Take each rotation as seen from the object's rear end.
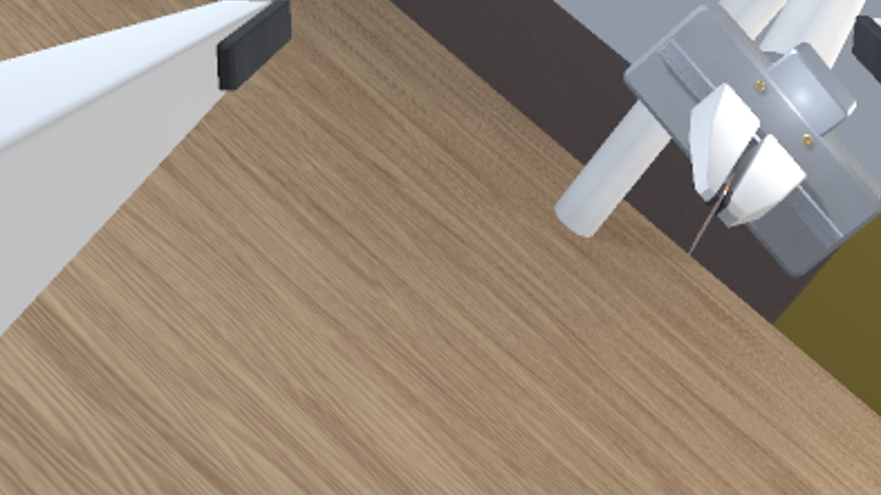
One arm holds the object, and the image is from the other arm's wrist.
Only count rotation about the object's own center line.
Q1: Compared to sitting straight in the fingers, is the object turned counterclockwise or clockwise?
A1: clockwise

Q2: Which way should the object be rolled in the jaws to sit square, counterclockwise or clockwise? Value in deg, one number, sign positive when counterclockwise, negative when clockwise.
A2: +19
